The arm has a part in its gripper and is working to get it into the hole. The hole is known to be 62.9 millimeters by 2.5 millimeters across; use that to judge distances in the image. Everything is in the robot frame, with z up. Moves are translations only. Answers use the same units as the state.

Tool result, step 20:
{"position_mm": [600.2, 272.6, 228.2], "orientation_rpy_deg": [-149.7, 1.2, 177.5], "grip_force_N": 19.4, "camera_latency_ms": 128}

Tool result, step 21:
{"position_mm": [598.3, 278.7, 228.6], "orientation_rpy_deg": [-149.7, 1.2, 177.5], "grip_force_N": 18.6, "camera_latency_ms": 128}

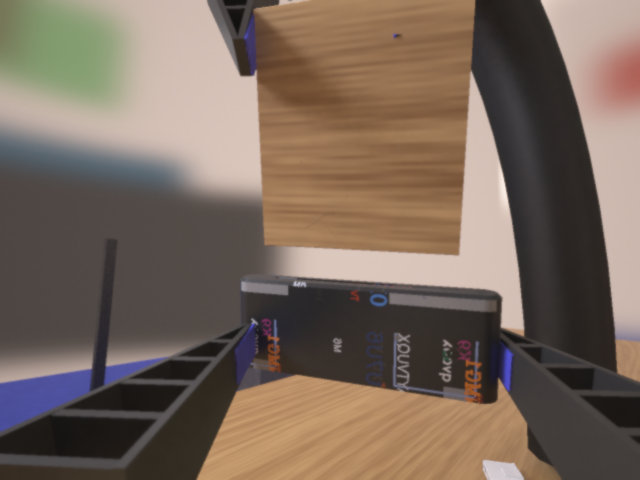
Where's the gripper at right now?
[598.3, 278.7, 228.6]

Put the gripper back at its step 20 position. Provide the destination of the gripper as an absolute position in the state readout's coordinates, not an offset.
[600.2, 272.6, 228.2]
